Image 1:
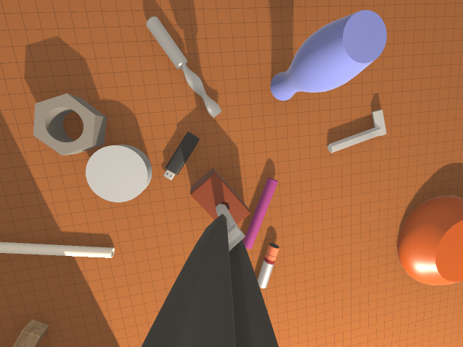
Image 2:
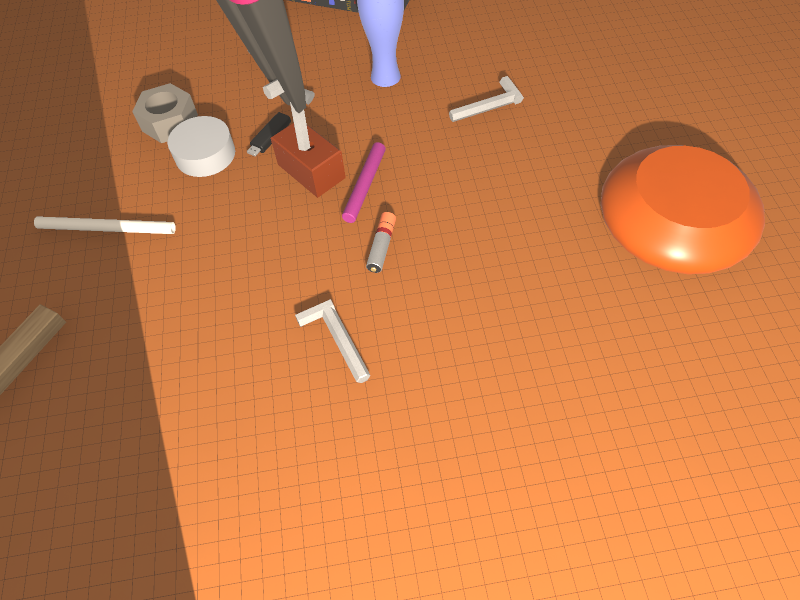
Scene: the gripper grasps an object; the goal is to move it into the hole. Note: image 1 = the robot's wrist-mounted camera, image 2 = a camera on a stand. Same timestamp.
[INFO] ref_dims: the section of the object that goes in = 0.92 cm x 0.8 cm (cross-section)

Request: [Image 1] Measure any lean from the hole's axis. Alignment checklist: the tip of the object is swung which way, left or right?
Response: left
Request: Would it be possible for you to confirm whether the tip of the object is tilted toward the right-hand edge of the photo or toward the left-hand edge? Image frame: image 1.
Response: It is tilted toward the left-hand edge.
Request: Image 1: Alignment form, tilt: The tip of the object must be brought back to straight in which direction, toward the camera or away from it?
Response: The tip must be brought back 2° toward the camera.
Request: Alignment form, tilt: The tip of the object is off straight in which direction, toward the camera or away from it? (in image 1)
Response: The tip is off straight by 2° away from the camera.
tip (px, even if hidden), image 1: (220, 208)
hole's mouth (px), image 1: (223, 207)
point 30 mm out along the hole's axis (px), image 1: (229, 221)
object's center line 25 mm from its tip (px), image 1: (225, 218)
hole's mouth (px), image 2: (308, 146)
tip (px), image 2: (304, 147)
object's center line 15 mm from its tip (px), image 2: (301, 130)
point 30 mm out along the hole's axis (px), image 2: (300, 112)
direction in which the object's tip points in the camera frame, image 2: [0.01, 0.57, 0.82]
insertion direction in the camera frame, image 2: [0.04, 0.53, 0.85]
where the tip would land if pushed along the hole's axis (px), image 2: (304, 147)
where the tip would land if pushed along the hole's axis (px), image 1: (220, 208)
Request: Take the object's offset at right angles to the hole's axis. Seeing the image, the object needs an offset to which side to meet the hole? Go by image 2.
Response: The right
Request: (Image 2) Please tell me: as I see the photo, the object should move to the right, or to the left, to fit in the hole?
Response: To the right
